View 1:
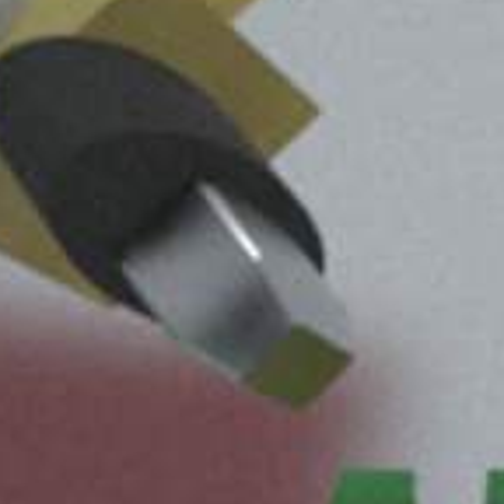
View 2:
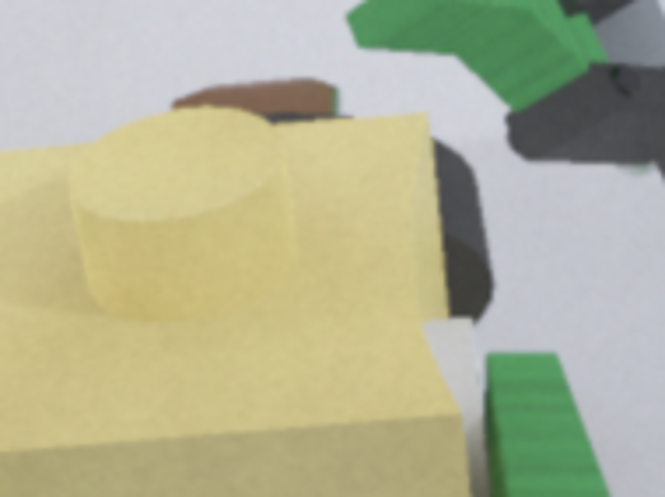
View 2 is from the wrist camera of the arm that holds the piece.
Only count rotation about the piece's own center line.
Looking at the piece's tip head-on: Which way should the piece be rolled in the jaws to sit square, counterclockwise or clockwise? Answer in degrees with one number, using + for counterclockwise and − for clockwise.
+5.5

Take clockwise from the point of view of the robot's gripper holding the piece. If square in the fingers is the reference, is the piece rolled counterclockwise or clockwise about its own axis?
Counterclockwise

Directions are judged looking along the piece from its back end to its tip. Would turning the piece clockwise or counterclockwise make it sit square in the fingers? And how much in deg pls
5.5° clockwise

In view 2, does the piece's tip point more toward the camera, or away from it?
Away
